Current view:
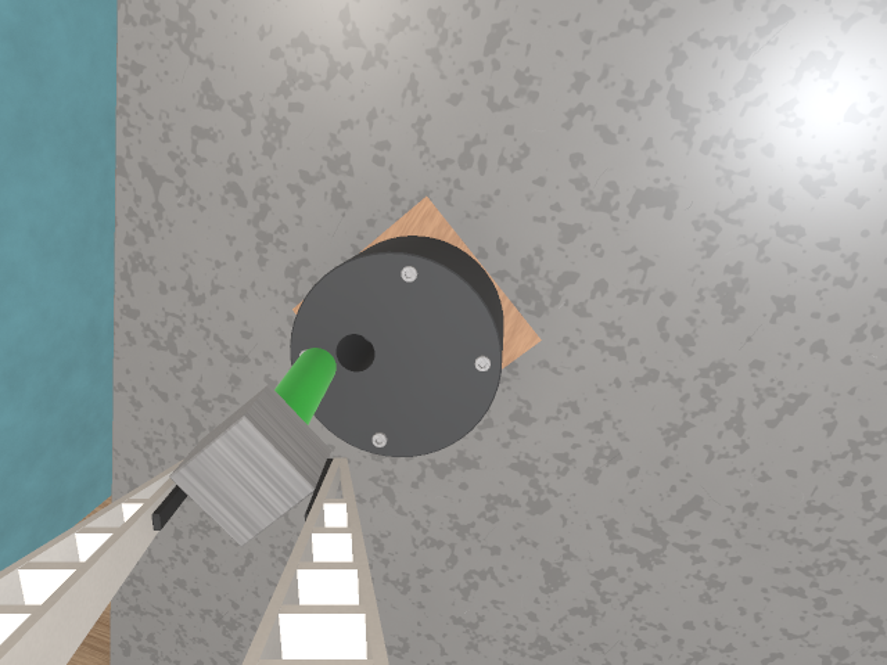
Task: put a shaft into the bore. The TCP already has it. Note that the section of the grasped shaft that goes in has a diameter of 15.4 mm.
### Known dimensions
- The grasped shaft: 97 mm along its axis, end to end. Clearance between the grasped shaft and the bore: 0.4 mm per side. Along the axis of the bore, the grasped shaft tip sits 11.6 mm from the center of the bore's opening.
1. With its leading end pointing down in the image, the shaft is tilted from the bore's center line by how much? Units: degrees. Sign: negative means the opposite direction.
0

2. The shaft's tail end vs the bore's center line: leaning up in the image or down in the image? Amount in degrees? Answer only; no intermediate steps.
0°

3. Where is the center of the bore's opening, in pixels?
(355, 353)

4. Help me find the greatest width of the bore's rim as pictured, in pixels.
40 px

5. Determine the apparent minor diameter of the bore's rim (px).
37 px

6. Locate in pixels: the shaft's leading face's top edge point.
(316, 349)

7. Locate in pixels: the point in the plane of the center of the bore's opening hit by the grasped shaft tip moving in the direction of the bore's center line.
(325, 357)

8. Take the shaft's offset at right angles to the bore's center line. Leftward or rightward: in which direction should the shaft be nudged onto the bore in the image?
Rightward

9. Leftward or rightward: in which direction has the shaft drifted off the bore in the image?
Leftward

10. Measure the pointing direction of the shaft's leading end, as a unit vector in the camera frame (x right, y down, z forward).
[0.00, -0.27, 0.96]

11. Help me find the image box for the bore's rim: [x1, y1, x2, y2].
[336, 334, 374, 371]

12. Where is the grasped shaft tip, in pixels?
(317, 365)

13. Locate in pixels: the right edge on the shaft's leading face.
(334, 365)

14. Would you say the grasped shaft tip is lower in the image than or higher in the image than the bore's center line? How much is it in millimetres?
lower, 2 mm

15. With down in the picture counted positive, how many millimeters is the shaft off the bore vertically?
2 mm

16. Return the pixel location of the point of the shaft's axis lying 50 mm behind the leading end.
(286, 413)
